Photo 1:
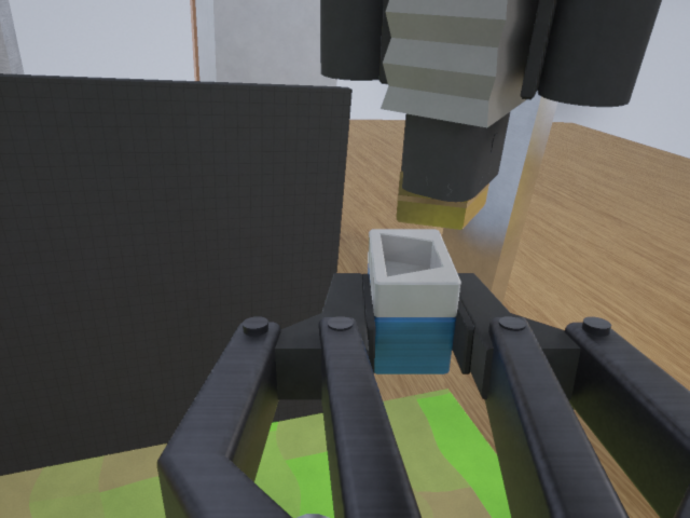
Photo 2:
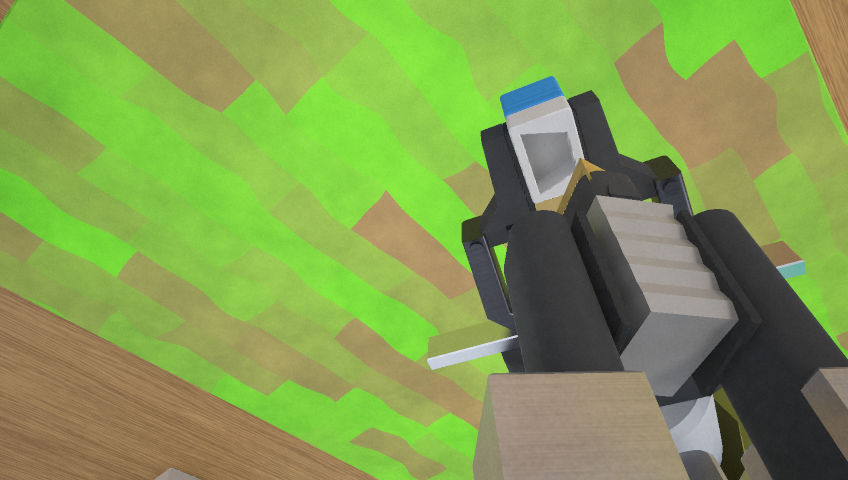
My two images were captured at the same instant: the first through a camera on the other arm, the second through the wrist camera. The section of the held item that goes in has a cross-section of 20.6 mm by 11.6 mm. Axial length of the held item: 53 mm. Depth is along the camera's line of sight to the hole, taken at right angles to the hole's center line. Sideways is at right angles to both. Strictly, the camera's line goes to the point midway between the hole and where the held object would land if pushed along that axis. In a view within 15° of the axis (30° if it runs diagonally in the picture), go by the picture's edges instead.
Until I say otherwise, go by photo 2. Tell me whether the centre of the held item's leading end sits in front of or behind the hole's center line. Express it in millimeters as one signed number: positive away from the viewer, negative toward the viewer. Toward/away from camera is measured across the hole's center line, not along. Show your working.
Photo 2: tip at [585, 191], hole at [551, 159]
Photo 1: tip at [445, 211], hole at [410, 252]
Let g be the gap along the axis, d the offset away from photo 2's camera, and s the offset to the right in photo 2
s ≈ 5.1 mm
In photo 2 it looks 11.4 mm out along the axis: 0.52 g + 0.85 d - 0.03 s = 11.4
In photo 1 it looks 8.7 mm out along the axis: 0.9 g - 0.43 d + 0.1 s = 8.7
Solving: g = 12.1 mm, d = 6.2 mm
So: 6.2
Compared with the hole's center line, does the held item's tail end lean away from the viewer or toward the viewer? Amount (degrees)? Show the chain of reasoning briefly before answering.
If it were straight, the held item would be seen about 36° from end-on
It's seen about 40° from end-on
Its tail end leans 40 - 36 = 4° away from the viewer, so its tip points toward the viewer
So: away, 4 deg
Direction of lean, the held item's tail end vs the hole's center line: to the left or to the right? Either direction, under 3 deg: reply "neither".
neither
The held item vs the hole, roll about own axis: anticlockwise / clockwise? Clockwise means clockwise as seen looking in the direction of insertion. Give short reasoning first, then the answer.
Across its tip, its midline runs from [566, 189] to [605, 194]
Matched to the hole, that would run from [565, 198] to [607, 184]
So it's rolled about 33° clockwise
So: clockwise
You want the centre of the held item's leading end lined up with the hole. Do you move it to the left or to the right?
left
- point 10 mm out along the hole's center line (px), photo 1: [413, 210]
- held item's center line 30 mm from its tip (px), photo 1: [469, 46]
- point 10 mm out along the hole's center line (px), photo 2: [558, 177]
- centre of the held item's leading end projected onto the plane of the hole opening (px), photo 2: [575, 168]
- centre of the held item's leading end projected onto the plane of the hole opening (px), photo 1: [440, 264]
